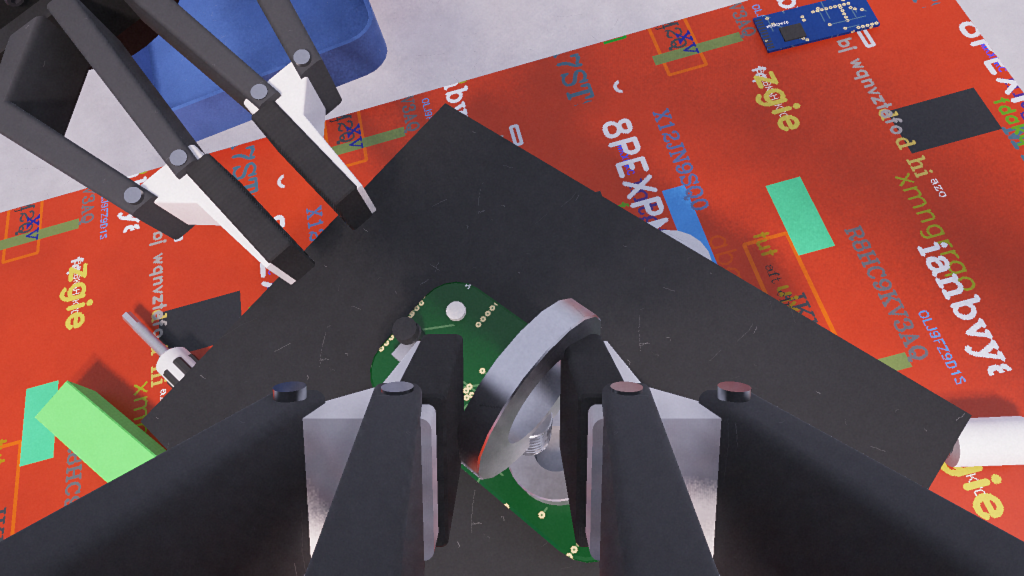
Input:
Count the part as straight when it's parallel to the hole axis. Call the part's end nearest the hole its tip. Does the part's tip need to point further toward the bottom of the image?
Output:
No
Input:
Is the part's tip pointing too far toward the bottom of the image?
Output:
Yes
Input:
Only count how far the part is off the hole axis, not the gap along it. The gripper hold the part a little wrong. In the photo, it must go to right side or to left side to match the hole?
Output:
Right side
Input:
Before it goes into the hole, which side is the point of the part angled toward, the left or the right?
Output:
It's angled toward the left.
